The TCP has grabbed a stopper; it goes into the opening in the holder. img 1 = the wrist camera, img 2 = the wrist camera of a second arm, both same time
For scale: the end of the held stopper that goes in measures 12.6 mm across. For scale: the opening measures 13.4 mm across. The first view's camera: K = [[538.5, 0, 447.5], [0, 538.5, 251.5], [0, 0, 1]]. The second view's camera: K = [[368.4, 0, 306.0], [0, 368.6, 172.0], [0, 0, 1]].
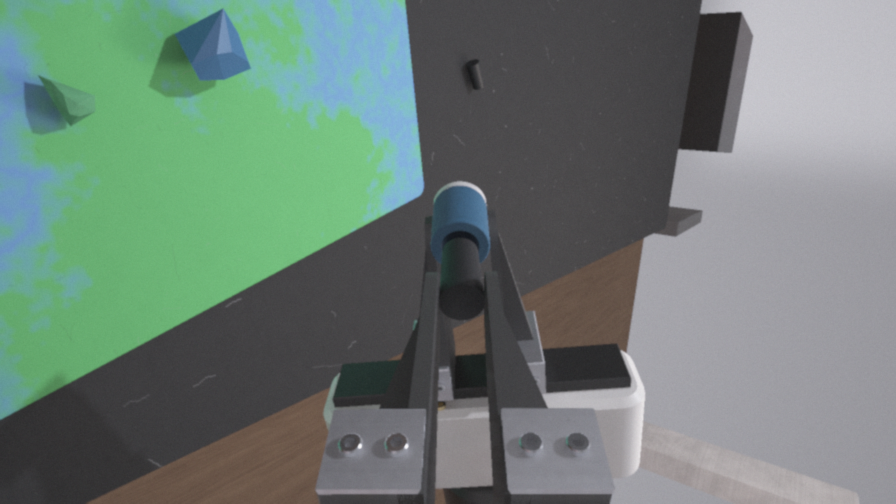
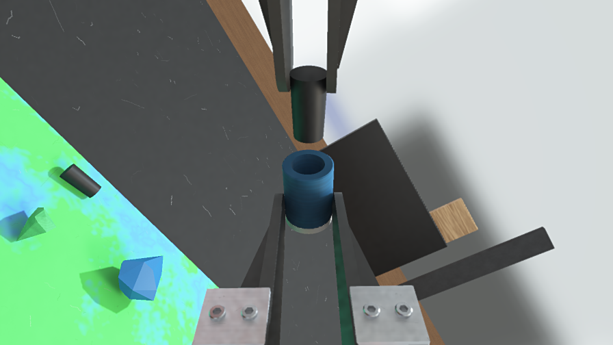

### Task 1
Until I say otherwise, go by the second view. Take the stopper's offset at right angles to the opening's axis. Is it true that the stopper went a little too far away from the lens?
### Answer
Yes
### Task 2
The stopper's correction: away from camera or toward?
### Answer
Toward the camera.
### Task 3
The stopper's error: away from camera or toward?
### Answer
Away from the camera.
